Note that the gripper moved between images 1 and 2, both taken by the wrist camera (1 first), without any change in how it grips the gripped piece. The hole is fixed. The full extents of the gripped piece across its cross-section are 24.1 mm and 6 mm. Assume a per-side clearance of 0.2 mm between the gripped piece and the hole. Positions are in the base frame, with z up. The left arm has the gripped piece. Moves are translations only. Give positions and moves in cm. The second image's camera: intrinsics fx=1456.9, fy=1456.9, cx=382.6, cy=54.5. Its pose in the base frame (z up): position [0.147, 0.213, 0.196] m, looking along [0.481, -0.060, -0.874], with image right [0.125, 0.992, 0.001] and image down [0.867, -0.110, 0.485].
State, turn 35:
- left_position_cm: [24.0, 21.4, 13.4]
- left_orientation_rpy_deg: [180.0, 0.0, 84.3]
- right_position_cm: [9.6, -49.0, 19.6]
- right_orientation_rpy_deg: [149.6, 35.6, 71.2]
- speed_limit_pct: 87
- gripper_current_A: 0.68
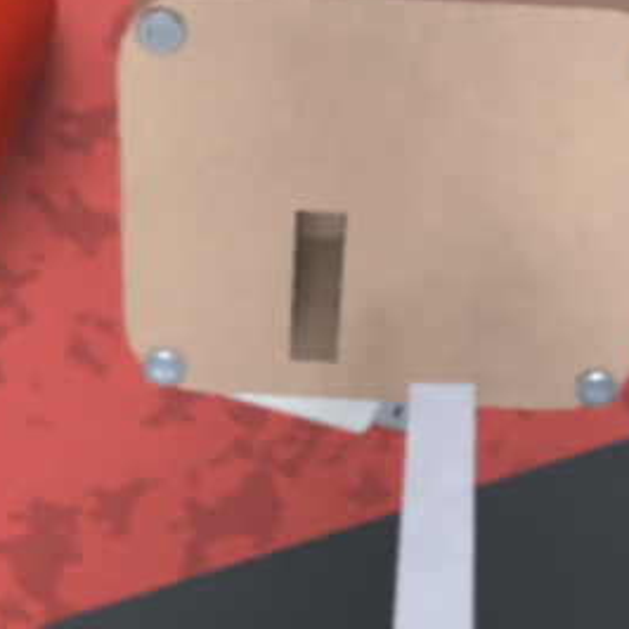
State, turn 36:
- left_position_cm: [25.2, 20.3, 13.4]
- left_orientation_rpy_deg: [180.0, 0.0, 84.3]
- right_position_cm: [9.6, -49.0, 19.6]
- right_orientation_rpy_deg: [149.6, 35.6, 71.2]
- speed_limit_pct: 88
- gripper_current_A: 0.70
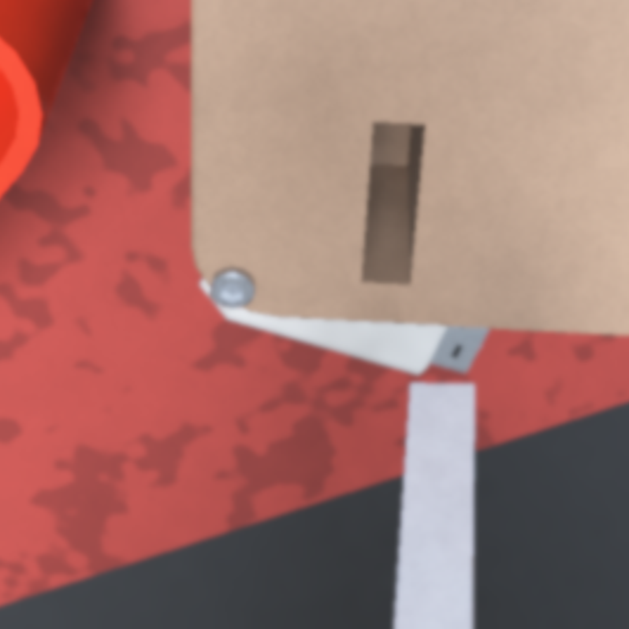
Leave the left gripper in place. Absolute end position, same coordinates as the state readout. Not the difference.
[25.2, 20.3, 13.4]

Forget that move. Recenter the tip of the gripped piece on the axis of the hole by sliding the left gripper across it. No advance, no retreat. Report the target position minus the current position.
[-0.2, -0.5, 0.0]

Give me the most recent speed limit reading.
88%
